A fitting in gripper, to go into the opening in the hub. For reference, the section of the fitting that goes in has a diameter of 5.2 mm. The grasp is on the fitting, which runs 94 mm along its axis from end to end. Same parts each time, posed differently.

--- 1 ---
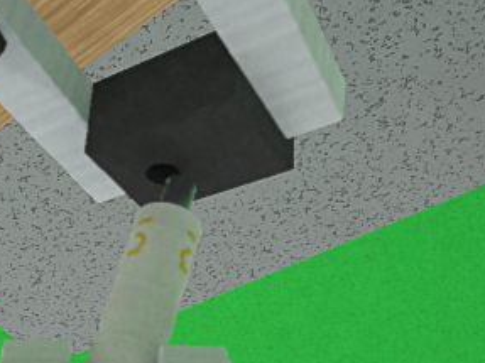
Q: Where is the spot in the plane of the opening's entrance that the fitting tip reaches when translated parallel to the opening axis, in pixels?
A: (182, 169)

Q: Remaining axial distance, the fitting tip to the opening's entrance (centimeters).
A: 0.31 cm

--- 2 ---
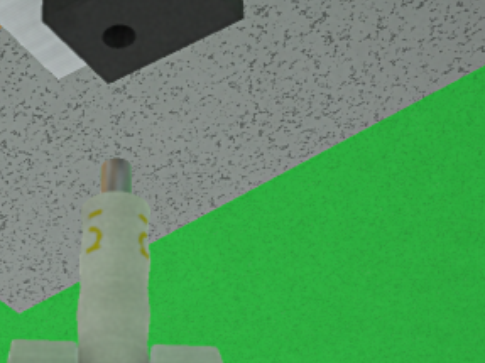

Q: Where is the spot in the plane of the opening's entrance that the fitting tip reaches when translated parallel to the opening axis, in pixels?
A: (116, 47)

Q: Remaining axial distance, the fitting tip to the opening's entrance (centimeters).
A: 2.59 cm

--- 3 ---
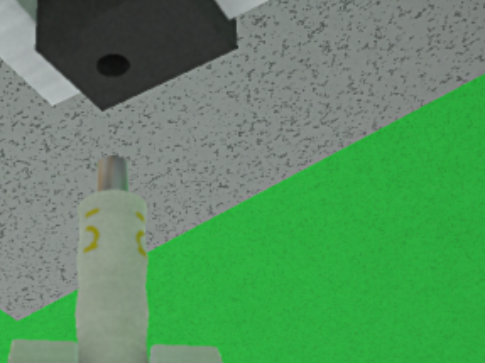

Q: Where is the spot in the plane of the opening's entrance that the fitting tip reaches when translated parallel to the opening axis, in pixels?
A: (112, 65)

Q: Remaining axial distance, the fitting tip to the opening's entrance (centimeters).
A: 2.11 cm

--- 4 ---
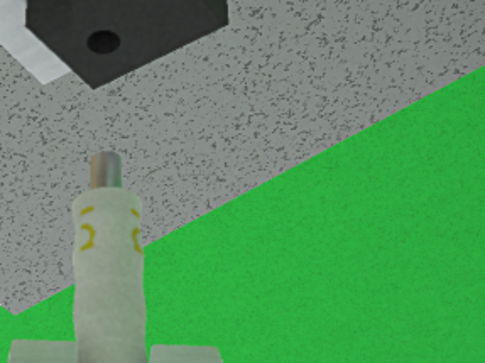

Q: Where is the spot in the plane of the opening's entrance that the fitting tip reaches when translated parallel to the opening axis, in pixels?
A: (106, 47)

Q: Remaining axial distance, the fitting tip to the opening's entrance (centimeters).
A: 2.40 cm

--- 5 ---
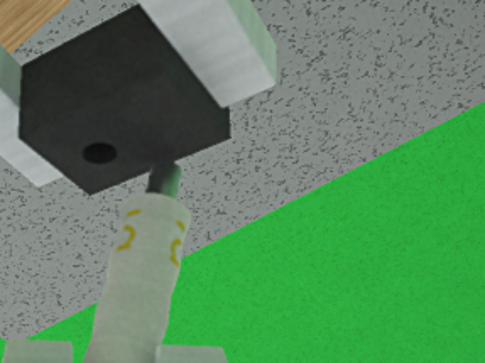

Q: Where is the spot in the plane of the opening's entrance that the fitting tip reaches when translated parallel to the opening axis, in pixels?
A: (166, 156)

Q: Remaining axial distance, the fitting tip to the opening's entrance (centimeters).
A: 0.27 cm

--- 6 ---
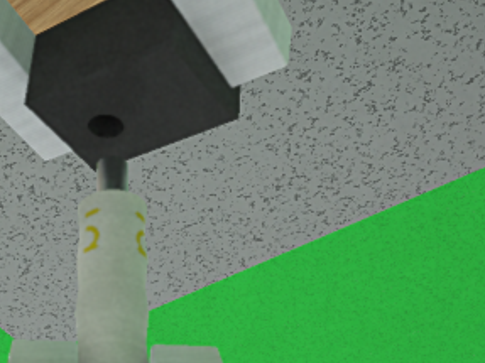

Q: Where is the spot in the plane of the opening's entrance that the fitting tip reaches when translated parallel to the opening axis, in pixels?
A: (114, 142)

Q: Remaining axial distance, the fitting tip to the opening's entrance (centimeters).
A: 0.47 cm

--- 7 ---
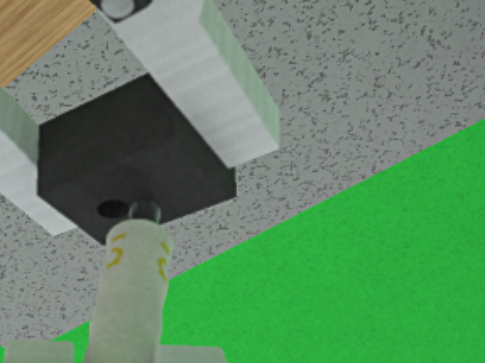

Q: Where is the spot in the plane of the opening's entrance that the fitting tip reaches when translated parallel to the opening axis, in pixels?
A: (145, 202)

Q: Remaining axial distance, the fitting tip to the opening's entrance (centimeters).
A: 0.17 cm

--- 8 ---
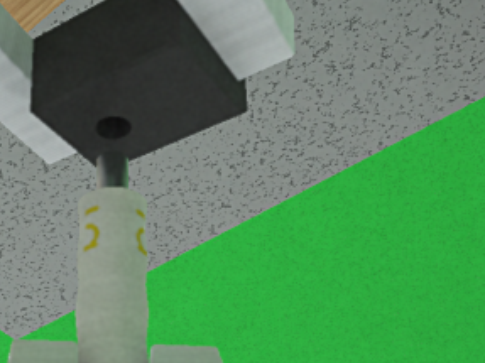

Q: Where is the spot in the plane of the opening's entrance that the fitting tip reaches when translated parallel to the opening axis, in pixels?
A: (112, 140)

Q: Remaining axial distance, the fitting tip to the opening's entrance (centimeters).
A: 0.38 cm
